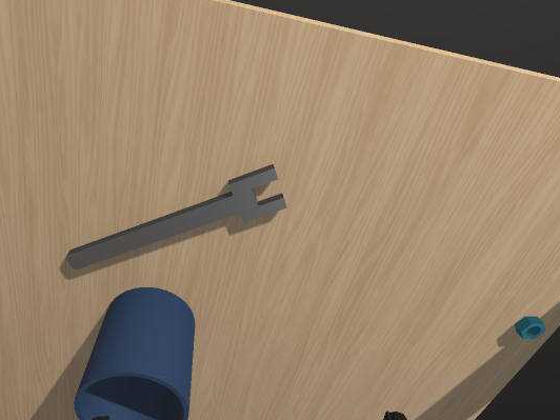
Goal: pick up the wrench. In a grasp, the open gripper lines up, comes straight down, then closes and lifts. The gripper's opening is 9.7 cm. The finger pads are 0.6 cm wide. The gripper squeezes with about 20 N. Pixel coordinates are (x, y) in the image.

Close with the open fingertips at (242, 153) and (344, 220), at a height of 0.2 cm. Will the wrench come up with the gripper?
No
